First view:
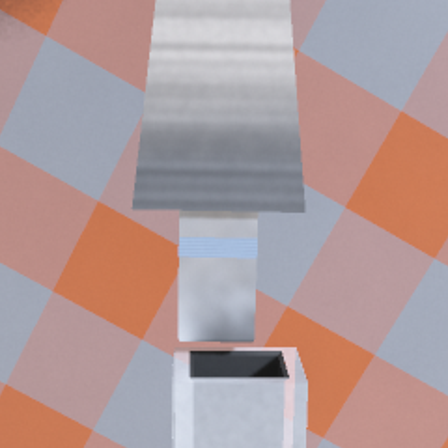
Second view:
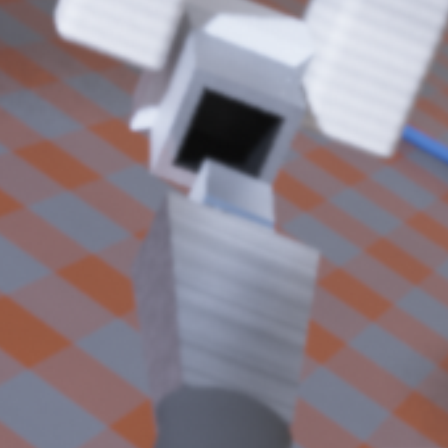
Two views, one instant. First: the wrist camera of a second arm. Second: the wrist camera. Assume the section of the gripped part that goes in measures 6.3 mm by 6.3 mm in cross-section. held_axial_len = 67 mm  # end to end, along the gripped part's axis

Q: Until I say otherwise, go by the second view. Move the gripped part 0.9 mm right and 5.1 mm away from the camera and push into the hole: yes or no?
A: No. That move goes the wrong way. Tilt the gripped part's tail end 3 degrees right and 4 degrees toward the camera, pivoting on its tip. Shift the gripped part 0.9 mm right and 5.1 mm toward the camera. Then push it straight in.
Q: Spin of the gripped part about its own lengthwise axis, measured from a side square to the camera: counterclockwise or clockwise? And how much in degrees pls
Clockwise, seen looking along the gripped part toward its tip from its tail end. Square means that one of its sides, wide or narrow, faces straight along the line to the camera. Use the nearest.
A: 24 degrees clockwise
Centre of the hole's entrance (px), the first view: (237, 363)
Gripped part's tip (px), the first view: (216, 335)
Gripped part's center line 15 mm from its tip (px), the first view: (220, 155)
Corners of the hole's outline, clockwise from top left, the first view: (193, 351), (278, 351), (285, 376), (193, 376)
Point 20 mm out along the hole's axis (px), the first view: (240, 108)
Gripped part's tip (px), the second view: (224, 200)
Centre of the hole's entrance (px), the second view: (228, 141)
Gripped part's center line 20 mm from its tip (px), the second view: (224, 318)
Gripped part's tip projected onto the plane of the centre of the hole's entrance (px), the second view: (223, 195)
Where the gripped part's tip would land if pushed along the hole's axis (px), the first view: (216, 347)
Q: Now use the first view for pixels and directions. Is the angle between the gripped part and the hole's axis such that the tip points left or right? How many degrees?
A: 1 degree left
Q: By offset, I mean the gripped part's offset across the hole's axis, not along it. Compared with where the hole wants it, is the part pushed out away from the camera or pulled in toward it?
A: Pushed out
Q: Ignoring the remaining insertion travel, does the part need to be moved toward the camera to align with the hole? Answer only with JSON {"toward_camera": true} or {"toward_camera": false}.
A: {"toward_camera": true}
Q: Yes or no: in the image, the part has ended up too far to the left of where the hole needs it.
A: Yes
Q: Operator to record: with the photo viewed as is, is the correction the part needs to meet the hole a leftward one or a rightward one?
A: Rightward
